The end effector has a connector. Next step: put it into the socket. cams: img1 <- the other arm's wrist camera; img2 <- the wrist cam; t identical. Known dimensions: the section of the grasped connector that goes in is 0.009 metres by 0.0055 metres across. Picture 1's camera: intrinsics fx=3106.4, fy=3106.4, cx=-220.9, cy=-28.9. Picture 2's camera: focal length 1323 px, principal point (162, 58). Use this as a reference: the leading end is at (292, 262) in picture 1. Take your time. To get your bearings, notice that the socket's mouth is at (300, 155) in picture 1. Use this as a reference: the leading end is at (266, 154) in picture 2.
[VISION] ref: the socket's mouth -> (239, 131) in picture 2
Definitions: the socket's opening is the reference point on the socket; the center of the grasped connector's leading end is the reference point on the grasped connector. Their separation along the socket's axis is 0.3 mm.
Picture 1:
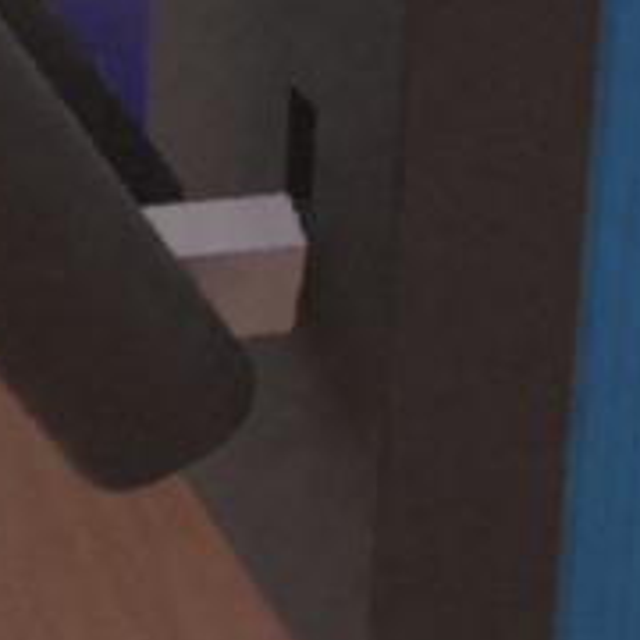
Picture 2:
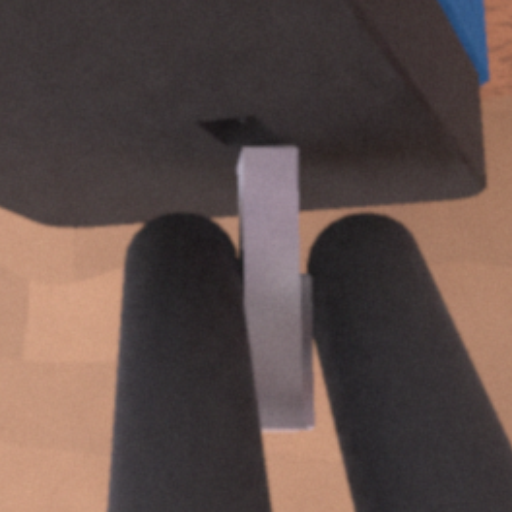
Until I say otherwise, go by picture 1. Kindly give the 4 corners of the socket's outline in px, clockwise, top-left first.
(289, 82), (316, 108), (310, 228), (284, 200)

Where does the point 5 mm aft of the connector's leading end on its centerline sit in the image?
(228, 268)

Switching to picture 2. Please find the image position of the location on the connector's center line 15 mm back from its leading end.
(268, 299)

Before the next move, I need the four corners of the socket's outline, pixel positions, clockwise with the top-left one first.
(194, 122), (253, 116), (282, 140), (226, 145)

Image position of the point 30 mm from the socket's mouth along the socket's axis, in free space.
(243, 447)

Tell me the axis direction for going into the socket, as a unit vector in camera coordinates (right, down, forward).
[0.01, -0.95, 0.32]

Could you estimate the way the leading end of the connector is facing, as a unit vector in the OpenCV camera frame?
[0.01, -0.96, 0.28]

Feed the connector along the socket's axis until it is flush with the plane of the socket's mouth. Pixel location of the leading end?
(266, 151)

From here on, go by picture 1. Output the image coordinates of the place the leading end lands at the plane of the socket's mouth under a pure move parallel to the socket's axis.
(296, 261)

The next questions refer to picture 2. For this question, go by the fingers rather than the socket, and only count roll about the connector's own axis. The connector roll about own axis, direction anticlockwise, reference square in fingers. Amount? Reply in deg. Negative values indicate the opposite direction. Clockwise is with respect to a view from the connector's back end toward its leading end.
0.0

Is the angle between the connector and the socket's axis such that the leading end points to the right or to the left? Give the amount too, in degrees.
0.2° right

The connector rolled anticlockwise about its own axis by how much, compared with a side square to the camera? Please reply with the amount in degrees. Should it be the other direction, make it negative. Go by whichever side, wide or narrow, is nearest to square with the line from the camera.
-4.5

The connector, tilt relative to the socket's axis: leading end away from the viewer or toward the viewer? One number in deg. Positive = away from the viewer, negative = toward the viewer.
-2.1

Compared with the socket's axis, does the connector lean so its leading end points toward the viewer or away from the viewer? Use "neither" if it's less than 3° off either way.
neither

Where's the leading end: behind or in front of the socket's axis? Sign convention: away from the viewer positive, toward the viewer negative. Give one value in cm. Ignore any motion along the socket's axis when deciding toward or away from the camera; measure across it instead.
+0.80

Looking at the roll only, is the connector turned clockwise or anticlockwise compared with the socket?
Clockwise

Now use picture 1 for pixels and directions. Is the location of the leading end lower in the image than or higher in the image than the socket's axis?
Lower
